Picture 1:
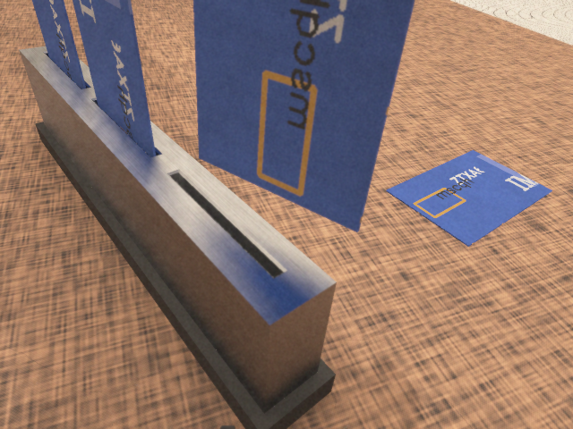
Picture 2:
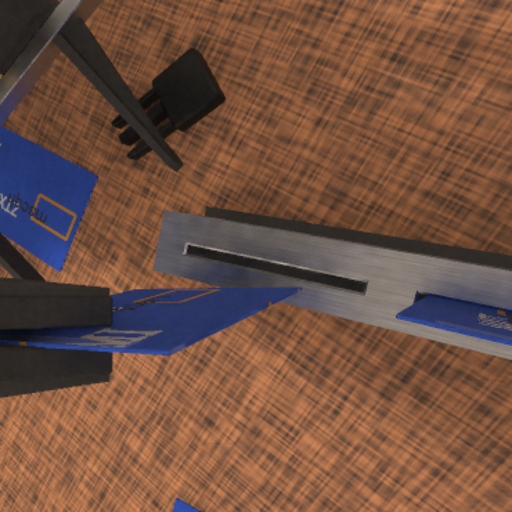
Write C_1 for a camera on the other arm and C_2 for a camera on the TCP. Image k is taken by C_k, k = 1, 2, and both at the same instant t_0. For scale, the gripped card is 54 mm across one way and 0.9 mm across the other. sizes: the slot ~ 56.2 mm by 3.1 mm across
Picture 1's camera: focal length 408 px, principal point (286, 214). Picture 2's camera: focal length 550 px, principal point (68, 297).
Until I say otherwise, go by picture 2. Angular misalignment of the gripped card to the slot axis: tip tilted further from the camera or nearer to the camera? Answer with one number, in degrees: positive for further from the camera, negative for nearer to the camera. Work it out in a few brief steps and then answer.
Tip at (211, 289)
50 mm back along its center line: (132, 314)
If it were straight, that would be at (127, 298)
The difference has a component of 3.1 px nearer to the camera
At about 3.57 px/mm, that's 3.1 / 3.57 = 0.9 mm
Its rear end leans asin(0.9 / 50) = 1° that way, so its tip points further from the camera
=> 1
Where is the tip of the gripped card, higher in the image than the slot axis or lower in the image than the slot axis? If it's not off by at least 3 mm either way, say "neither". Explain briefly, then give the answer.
Tip at (211, 289), slot at (266, 266)
Gap along the axis ≈ 11.9 mm
Pushed straight in, it lands at (225, 287)
Its miss has a component of 18.0 px toward the bottom of the picture
Scale that way ≈ 3.1 px/mm
Offset = 18.0 / 3.1 = 5.8 mm
=> lower
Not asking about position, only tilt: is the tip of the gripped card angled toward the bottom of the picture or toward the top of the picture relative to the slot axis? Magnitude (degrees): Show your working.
Tip at (211, 289)
50 mm back along its center line: (132, 314)
If it were straight, that would be at (127, 298)
The difference has a component of 16.2 px toward the bottom of the picture
At about 4.16 px/mm, that's 16.2 / 4.16 = 3.9 mm
Its rear end leans asin(3.9 / 50) = 4° that way, so its tip points toward the top of the picture
=> up, 4 degrees
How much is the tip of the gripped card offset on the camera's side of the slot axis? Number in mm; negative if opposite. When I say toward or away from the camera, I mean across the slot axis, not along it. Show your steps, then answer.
Picture 2: tip at (211, 289), slot at (266, 266)
Picture 1: tip at (270, 191), slot at (219, 215)
Let g be the gap along the axis, d the offset away from picture 2's camera, and s the offset downward in picture 2
s ≈ 5.8 mm
In picture 2 it looks 16.5 mm out along the axis: 0.3 g + 0.95 d - 0.05 s = 16.5
In picture 1 it looks 6.0 mm out along the axis: 0.77 g - 0.43 d + 0.47 s = 6.0
Solving: g = 12.0 mm, d = 13.9 mm
=> -13.9
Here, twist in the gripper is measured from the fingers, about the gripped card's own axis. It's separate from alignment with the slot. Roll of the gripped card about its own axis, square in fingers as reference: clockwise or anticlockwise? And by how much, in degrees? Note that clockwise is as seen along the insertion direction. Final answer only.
0 degrees
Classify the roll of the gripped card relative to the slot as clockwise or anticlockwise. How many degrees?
anticlockwise, 14 degrees
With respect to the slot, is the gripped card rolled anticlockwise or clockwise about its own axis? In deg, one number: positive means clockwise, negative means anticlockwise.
-14
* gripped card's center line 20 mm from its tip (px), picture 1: (276, 122)
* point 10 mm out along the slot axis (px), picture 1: (217, 188)
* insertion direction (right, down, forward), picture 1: [-0.06, 0.77, 0.63]
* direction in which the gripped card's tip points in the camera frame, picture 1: [-0.09, 0.81, 0.57]
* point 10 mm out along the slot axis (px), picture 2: (256, 266)
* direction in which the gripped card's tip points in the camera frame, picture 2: [0.59, -0.13, 0.80]
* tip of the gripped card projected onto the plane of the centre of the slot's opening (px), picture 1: (269, 224)
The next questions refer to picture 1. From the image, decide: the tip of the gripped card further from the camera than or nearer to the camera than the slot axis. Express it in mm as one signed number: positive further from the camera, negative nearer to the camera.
-3.9
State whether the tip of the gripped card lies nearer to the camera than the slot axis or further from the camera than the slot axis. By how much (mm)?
nearer, 3.9 mm
